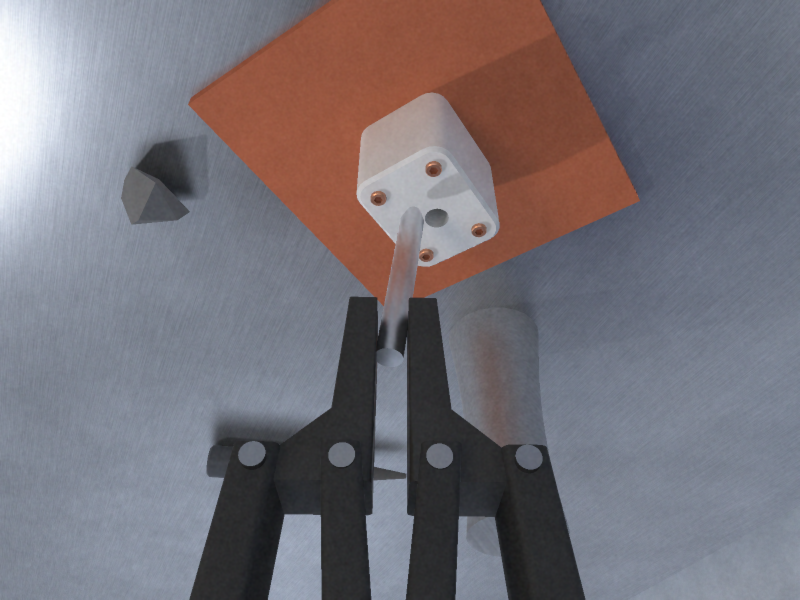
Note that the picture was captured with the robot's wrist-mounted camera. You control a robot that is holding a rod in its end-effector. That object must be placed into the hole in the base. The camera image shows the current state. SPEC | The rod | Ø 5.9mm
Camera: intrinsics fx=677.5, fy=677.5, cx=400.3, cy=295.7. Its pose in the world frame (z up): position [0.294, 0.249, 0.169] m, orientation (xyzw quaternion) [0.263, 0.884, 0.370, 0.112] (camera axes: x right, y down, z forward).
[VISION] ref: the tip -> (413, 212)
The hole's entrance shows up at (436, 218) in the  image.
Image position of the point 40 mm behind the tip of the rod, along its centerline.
(393, 329)
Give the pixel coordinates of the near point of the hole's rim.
(436, 208)
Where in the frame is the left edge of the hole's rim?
(424, 218)
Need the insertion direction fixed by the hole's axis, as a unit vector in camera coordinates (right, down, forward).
[0.00, -0.71, 0.70]
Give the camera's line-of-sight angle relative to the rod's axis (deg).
38°
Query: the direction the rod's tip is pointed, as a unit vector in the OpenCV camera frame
[0.12, -0.70, 0.70]
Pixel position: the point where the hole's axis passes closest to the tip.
(437, 228)
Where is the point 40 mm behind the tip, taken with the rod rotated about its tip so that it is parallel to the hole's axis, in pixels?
(415, 331)
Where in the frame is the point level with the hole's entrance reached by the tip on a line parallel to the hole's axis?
(413, 202)
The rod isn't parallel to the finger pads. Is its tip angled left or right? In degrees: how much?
Right, 7°
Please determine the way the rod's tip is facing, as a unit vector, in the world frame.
[-0.09, 0.07, -0.99]
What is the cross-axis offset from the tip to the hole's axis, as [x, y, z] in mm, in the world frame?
[-2.3, 7.8, 0.0]
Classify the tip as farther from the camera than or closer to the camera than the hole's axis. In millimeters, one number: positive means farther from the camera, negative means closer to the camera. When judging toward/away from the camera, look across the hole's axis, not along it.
-5.6
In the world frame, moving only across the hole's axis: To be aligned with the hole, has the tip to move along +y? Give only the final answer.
Yes
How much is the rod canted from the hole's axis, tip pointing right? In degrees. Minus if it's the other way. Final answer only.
7
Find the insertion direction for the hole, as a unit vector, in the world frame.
[0.00, 0.00, -1.00]
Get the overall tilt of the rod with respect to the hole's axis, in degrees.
7°
